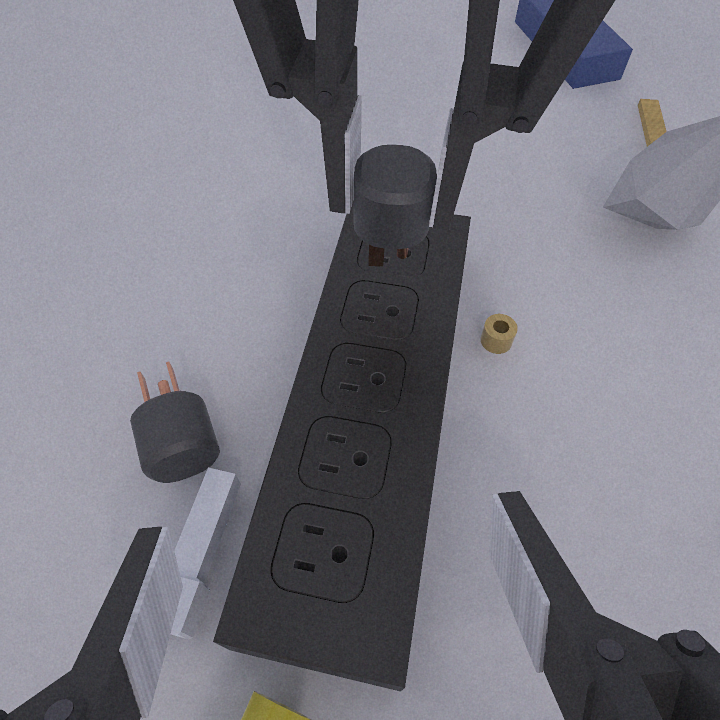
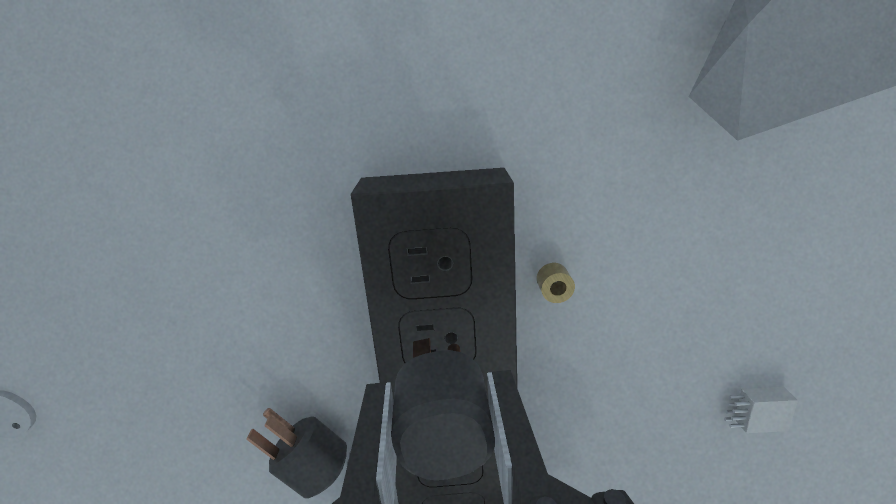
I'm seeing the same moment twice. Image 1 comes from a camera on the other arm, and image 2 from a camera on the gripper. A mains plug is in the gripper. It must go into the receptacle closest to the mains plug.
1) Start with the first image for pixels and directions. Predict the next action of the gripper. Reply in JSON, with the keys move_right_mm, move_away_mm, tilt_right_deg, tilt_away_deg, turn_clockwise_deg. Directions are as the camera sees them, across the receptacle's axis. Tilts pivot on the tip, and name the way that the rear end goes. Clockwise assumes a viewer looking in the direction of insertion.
{"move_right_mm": -2.7, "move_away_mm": -10.6, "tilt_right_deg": -1, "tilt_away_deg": 2, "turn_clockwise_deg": 8}
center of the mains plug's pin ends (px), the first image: [388, 254]
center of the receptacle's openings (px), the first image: [379, 308]
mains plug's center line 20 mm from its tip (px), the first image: [391, 221]
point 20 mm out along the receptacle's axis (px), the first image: [380, 280]
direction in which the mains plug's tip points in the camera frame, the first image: [-0.01, 0.52, 0.86]
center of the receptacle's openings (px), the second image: [438, 339]
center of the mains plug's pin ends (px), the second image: [438, 351]
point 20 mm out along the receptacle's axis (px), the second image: [438, 367]
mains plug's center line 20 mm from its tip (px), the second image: [440, 386]
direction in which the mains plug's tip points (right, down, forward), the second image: [-0.08, -0.40, 0.91]
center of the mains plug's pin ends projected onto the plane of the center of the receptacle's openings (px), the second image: [438, 318]
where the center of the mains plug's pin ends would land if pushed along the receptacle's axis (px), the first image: [386, 291]

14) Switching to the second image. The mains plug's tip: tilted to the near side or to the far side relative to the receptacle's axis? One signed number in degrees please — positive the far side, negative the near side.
-2
